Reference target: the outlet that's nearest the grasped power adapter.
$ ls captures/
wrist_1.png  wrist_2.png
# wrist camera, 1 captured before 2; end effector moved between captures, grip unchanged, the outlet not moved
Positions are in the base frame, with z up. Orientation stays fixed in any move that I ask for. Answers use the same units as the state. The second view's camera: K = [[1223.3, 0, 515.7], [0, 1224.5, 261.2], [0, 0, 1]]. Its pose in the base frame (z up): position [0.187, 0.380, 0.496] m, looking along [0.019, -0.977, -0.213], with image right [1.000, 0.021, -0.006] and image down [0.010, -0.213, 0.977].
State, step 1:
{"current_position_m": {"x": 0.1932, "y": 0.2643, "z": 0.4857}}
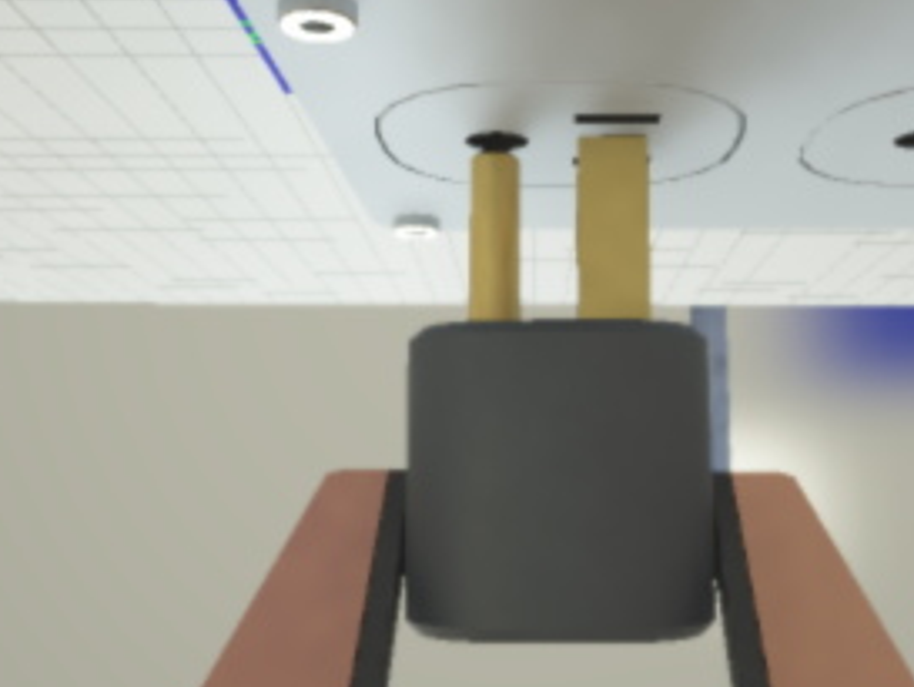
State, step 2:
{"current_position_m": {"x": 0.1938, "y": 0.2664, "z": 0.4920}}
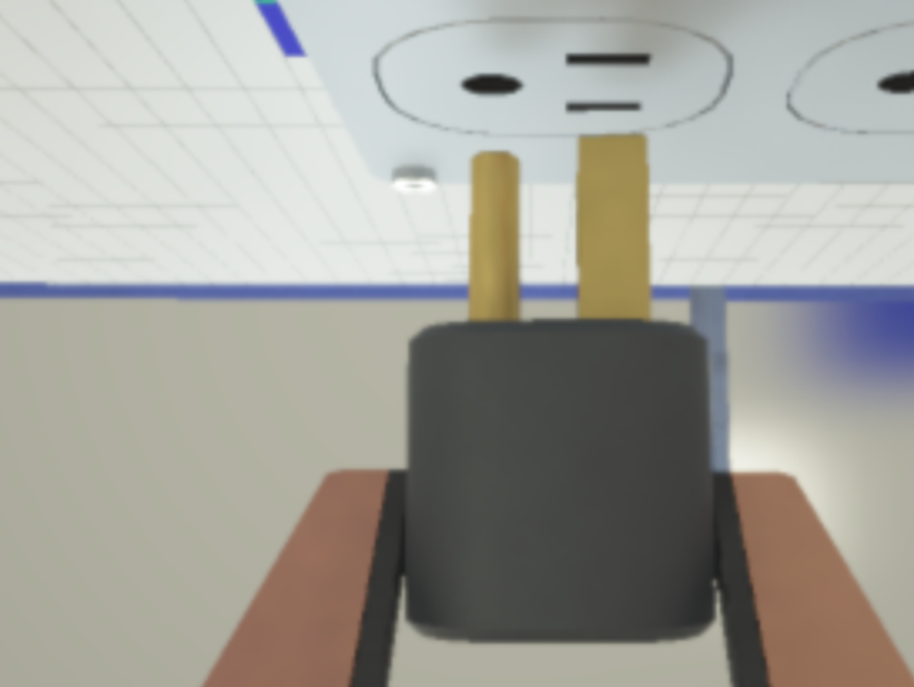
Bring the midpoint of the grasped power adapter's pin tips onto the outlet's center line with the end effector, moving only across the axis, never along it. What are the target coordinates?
{"x": 0.1935, "y": 0.2670, "z": 0.4920}
